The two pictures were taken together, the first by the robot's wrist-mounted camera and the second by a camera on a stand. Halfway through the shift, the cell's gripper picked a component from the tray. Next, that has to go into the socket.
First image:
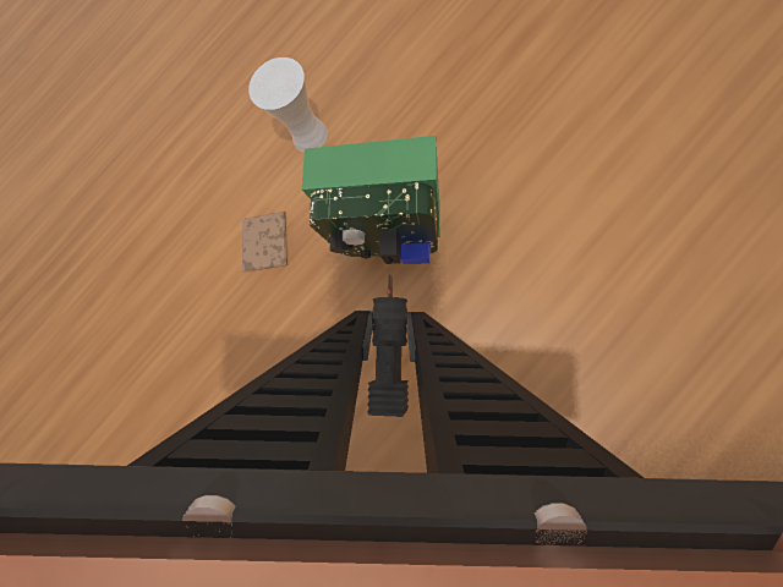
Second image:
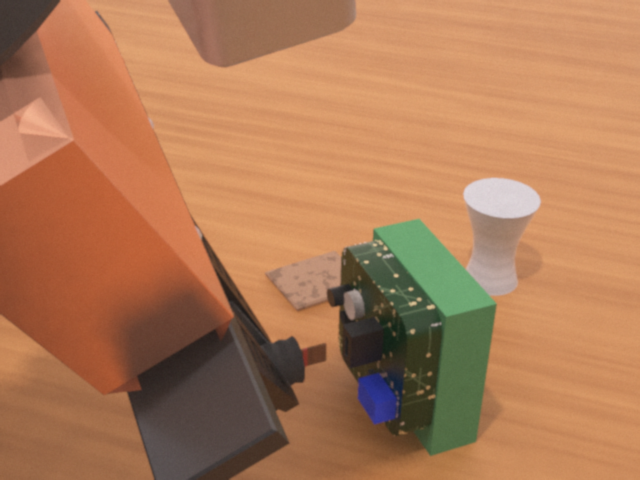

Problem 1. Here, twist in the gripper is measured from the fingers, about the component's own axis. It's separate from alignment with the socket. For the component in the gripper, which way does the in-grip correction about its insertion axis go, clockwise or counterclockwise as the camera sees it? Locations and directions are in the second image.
clockwise
